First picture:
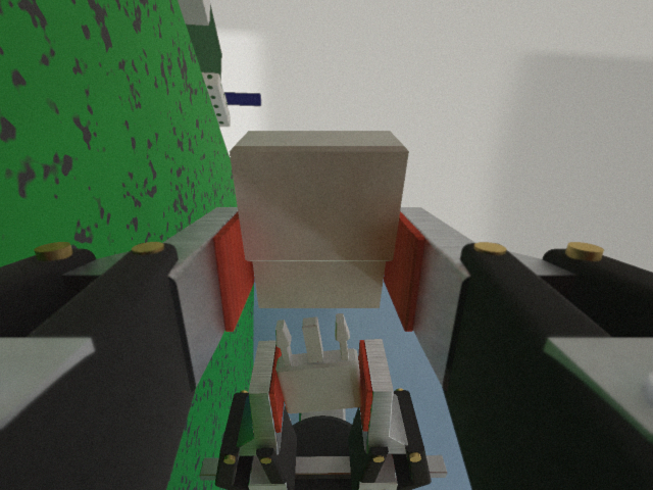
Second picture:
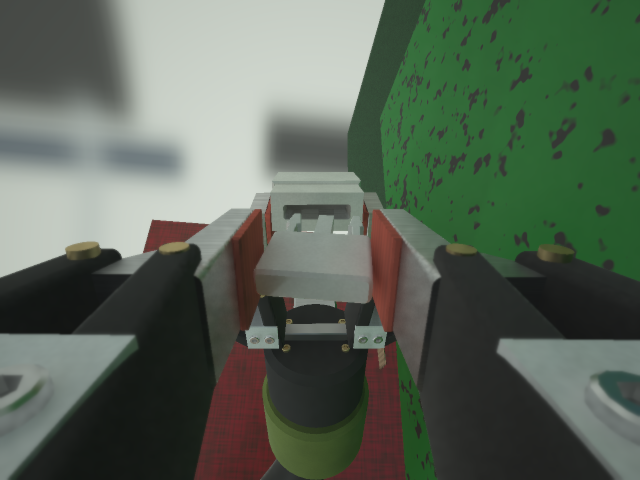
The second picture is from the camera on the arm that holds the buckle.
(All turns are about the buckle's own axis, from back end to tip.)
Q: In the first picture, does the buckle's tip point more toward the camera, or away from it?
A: Toward
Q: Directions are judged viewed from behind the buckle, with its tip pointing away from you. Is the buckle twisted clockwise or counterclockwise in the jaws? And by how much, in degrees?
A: 0.5° counterclockwise
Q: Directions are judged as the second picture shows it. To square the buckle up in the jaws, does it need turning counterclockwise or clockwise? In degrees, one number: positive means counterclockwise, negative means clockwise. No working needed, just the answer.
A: -0.5
